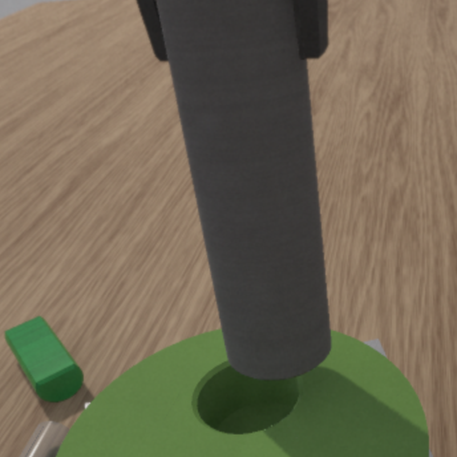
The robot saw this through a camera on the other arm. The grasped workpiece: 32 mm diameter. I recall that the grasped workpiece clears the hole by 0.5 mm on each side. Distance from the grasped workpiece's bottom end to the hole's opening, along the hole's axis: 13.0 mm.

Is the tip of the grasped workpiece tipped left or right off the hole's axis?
left

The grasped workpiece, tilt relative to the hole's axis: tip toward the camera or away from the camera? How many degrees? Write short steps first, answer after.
If it were straight, the grasped workpiece would be seen about 50° from end-on
It's seen about 56° from end-on
Its top leans 56 - 50 = 6° away from the camera, so its tip points toward the camera
=> 6 deg toward
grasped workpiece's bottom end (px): [280, 352]
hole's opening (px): [247, 391]
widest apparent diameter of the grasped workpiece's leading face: 91 px
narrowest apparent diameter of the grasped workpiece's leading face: 51 px
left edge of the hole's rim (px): [196, 403]
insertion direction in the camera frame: [0.10, 0.79, 0.61]
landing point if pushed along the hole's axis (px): [286, 383]
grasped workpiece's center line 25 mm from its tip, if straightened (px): [267, 286]
